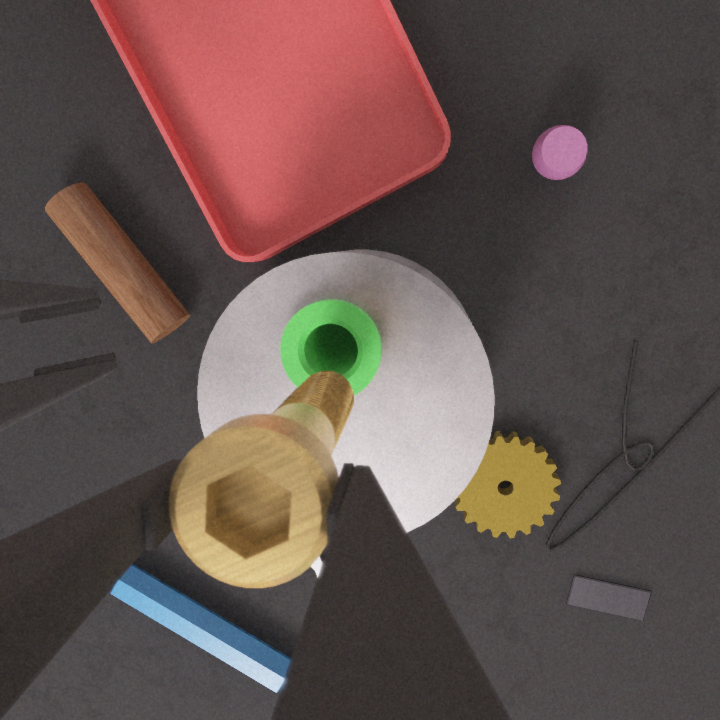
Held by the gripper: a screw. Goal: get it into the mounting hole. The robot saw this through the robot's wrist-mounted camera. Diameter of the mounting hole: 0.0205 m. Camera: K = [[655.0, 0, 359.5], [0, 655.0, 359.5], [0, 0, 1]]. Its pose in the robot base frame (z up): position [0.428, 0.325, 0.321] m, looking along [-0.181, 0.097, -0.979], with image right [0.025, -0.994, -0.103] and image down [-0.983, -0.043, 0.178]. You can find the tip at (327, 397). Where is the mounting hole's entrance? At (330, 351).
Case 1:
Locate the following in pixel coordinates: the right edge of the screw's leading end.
(352, 397)
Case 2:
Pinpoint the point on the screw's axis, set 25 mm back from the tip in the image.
(317, 411)
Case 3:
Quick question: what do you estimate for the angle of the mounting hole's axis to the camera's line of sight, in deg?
13
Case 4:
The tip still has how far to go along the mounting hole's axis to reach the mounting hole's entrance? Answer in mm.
Unclear from nearly end-on: about 0 to 25 mm. A look from the side would help.
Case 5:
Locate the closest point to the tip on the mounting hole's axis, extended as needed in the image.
(324, 357)
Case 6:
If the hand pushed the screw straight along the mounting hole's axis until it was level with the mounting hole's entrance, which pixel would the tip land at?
(332, 388)
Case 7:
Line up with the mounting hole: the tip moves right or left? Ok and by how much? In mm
1 mm left
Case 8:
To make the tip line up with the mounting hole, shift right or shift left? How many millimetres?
1 mm left
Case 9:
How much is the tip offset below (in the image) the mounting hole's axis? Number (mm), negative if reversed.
14
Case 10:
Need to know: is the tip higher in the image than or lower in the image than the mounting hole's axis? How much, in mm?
14 mm lower
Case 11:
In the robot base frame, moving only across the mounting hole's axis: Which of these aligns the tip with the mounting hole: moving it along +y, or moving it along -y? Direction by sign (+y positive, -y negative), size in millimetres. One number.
1
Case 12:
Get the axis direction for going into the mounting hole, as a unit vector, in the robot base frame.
[0.00, 0.00, -1.00]
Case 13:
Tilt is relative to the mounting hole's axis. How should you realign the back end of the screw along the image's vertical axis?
Tilt it down
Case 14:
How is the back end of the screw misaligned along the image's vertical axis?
Tilted up
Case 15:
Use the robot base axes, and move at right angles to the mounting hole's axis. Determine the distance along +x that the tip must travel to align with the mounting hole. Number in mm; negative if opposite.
14
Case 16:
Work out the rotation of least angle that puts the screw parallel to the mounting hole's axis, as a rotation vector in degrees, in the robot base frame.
[-2, -3, 0]
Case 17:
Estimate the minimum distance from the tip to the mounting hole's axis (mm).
14
